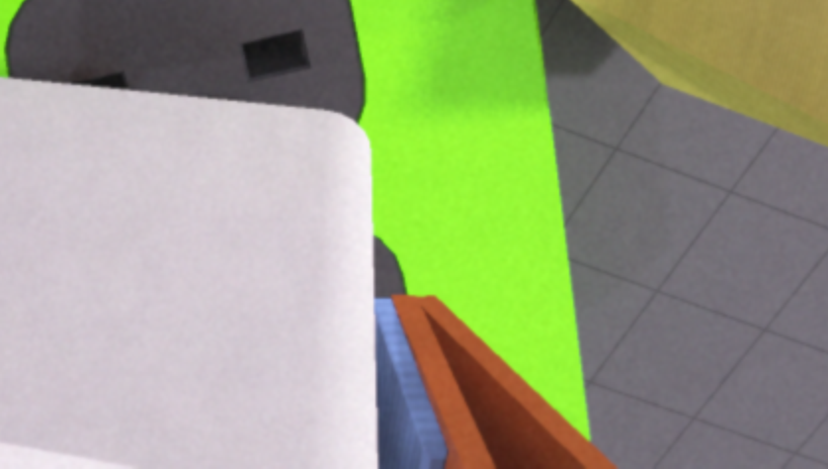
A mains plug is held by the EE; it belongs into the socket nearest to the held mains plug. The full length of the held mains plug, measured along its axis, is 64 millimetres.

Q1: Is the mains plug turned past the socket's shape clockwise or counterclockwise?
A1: clockwise
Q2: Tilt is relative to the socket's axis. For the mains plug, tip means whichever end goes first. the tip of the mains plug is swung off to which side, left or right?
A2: right
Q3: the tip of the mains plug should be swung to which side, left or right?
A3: left
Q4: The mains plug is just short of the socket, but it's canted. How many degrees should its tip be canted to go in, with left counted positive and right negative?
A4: +12.8°
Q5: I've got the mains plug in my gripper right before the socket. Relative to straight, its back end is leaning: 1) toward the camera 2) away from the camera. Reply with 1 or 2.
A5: 2
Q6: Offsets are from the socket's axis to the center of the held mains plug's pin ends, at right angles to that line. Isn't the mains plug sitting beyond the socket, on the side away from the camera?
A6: Yes
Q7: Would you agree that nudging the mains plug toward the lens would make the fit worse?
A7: No
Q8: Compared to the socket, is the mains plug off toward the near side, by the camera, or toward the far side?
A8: Toward the far side, 2.5 mm.
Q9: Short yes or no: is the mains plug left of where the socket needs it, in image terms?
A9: Yes
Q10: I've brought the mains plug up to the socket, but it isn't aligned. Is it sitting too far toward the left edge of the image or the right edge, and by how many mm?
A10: The left edge, 1.1 mm
